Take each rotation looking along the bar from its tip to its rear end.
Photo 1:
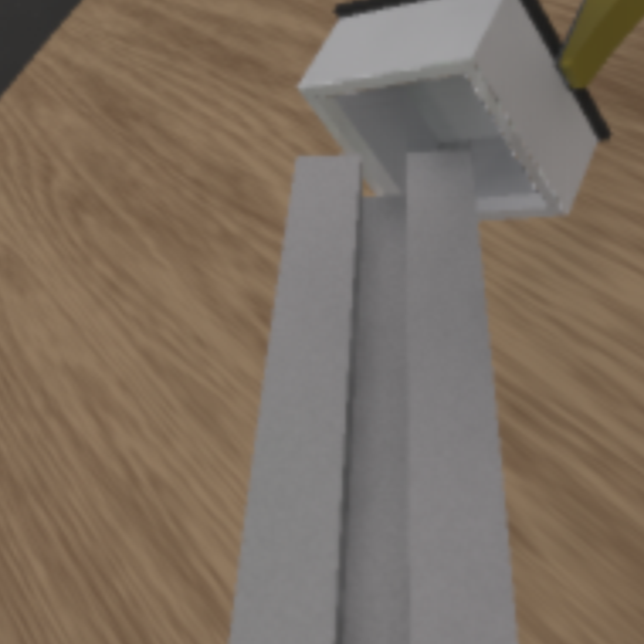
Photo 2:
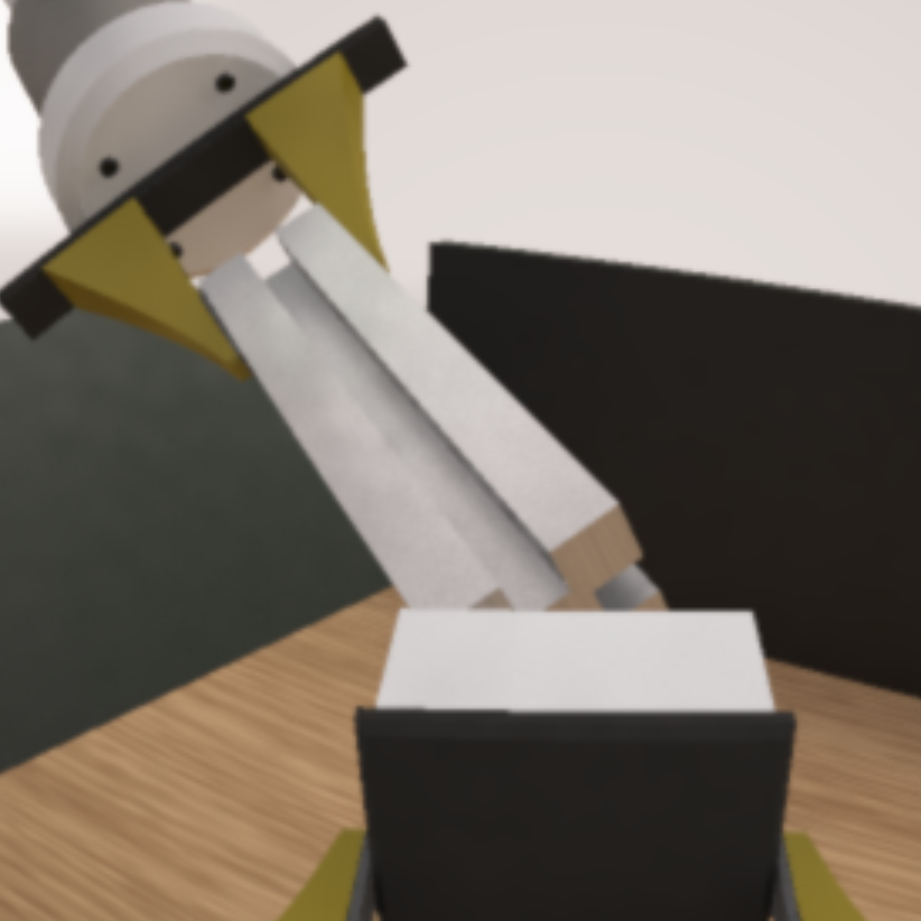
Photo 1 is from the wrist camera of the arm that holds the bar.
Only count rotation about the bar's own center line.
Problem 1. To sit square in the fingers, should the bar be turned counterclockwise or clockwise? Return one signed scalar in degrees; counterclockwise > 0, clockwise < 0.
+3.7
